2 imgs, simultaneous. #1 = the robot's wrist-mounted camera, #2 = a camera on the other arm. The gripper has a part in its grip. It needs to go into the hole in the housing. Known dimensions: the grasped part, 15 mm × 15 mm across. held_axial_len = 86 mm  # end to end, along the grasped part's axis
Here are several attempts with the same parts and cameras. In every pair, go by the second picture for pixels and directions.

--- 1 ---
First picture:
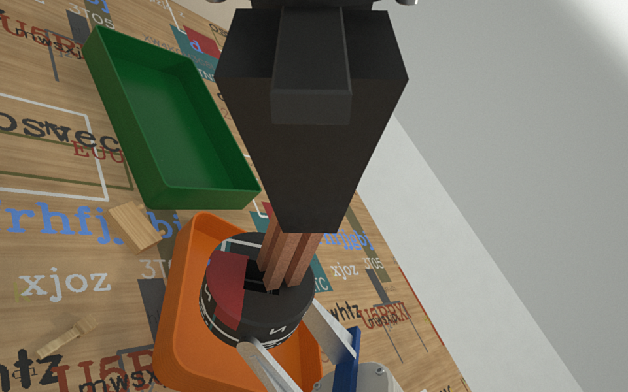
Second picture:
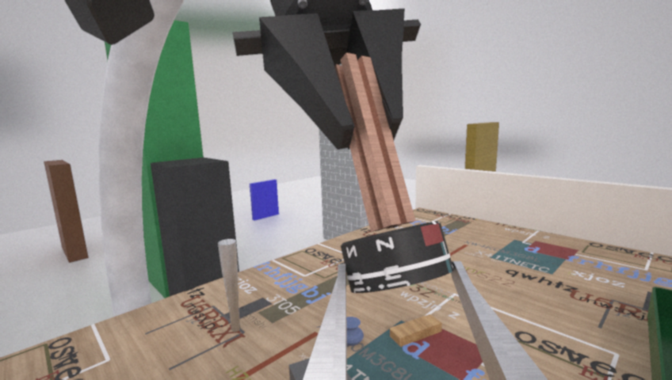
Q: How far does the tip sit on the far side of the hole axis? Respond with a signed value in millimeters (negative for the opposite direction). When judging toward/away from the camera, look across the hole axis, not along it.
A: -4.8
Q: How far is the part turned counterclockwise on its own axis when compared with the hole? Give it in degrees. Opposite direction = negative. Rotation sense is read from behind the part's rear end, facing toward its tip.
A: 22
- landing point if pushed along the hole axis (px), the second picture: (394, 230)
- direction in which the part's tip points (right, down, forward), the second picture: [0.22, 0.95, -0.21]

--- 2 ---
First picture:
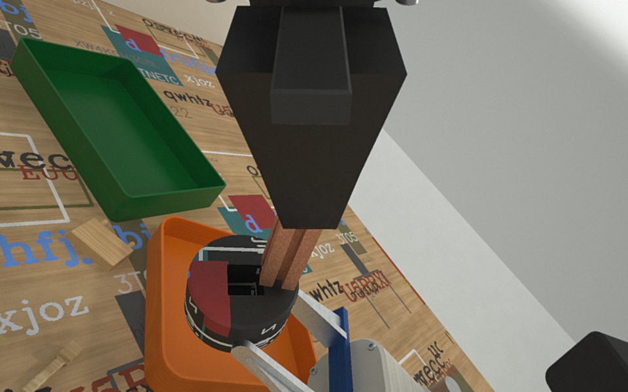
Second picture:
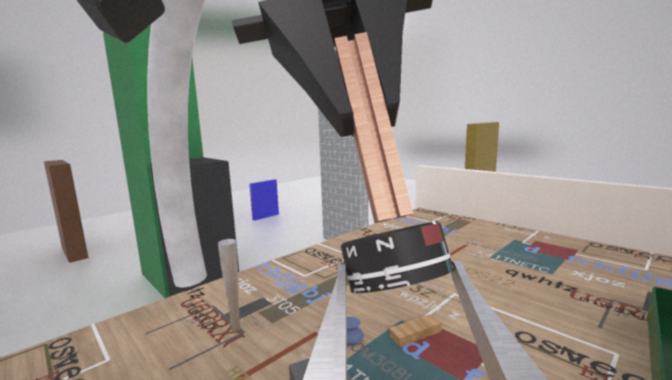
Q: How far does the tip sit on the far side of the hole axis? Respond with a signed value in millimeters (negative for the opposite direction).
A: -12.2
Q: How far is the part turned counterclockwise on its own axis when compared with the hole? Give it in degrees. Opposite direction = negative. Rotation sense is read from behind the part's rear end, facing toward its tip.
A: -10
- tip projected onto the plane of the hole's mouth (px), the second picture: (395, 230)
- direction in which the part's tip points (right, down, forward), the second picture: [0.21, 0.96, -0.16]

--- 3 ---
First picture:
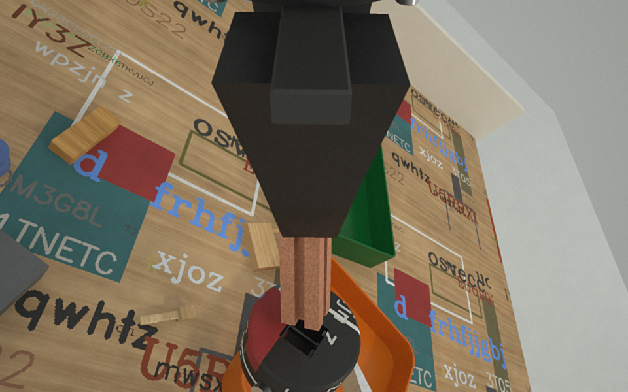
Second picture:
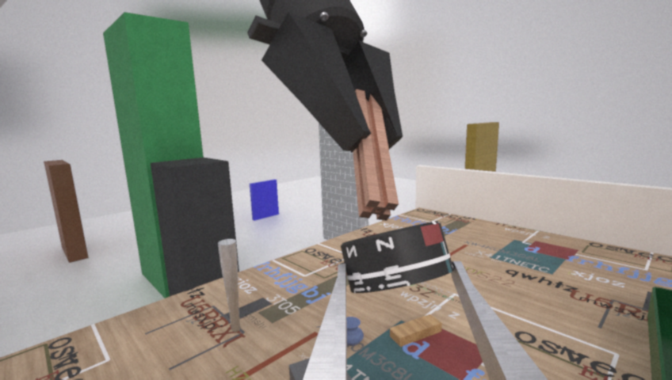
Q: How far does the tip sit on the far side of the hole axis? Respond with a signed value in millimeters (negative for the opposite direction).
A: 2.5
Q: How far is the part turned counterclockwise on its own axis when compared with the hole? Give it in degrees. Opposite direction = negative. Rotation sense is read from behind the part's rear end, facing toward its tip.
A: 9
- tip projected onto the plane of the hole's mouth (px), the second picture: (384, 233)
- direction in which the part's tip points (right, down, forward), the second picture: [0.04, 0.79, -0.62]

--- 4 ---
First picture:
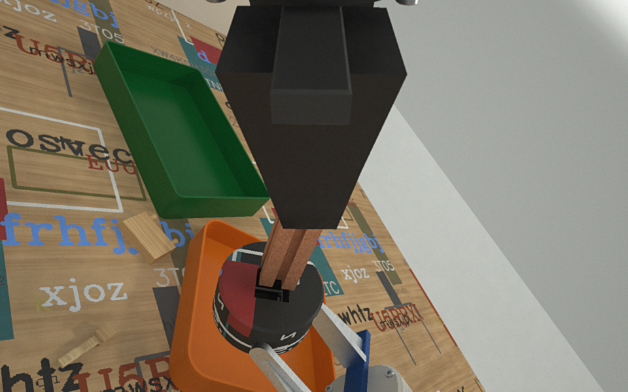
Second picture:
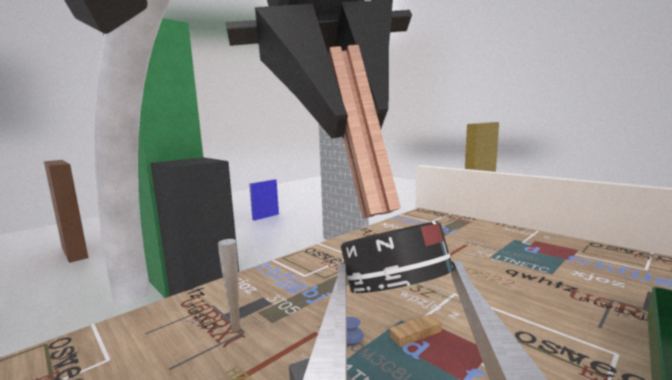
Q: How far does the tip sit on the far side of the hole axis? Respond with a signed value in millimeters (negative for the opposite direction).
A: 0.0
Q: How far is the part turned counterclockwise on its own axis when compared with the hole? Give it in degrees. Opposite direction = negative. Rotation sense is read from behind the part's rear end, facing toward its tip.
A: 0
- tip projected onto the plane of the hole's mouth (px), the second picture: (386, 233)
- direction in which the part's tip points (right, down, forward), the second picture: [0.22, 0.96, -0.18]

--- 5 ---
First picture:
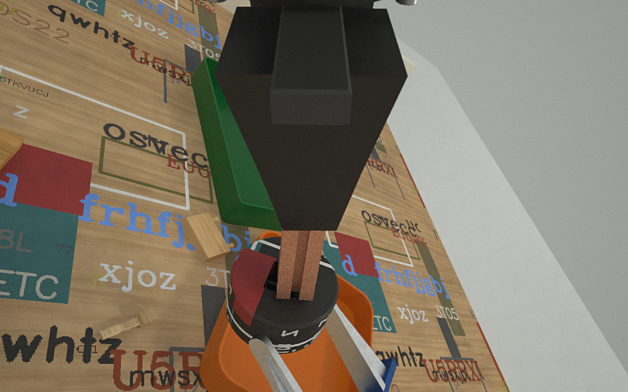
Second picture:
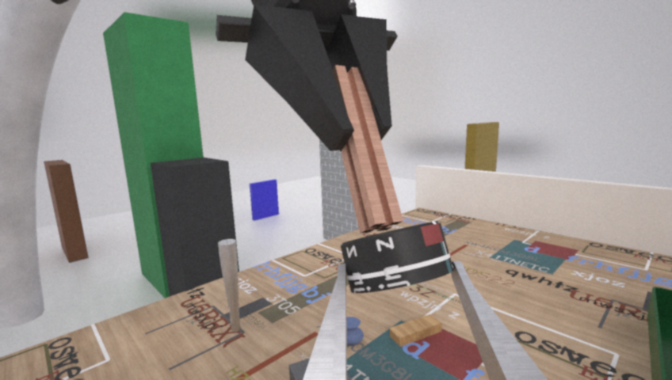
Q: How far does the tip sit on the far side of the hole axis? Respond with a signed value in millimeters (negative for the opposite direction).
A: -5.3
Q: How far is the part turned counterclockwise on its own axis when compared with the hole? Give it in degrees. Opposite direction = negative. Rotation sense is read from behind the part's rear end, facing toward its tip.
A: 14
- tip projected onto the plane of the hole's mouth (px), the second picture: (382, 233)
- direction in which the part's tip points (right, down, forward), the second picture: [0.20, 0.92, -0.33]

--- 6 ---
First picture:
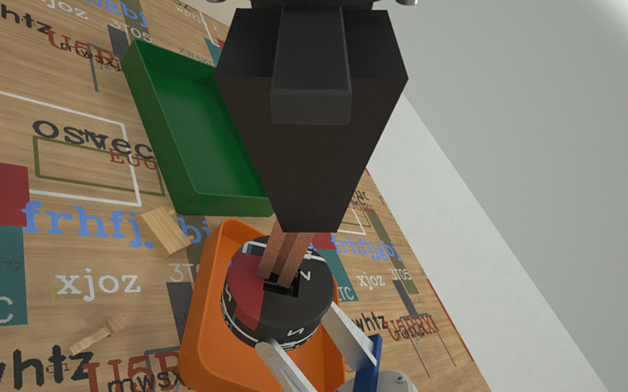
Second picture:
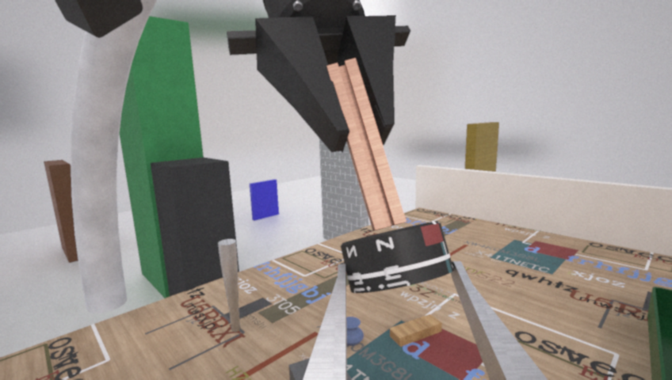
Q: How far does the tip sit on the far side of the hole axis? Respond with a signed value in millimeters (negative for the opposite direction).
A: 3.9
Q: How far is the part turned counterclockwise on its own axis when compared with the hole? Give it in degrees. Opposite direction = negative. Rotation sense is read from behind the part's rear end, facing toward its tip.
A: -12
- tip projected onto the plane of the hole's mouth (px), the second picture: (390, 232)
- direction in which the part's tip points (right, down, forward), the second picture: [0.27, 0.95, -0.16]
